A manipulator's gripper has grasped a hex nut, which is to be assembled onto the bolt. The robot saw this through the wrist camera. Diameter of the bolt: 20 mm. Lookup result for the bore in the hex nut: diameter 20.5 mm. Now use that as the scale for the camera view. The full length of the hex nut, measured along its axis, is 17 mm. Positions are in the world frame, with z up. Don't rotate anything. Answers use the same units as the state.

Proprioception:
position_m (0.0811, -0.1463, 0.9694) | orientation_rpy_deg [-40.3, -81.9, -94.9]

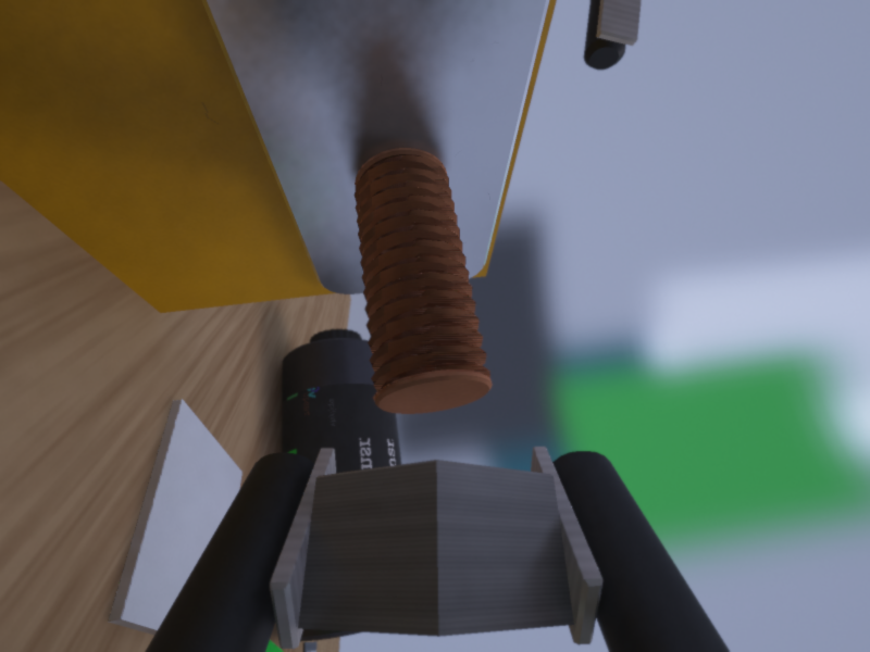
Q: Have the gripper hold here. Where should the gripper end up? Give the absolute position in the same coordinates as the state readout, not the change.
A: (0.0811, -0.1463, 0.9694)
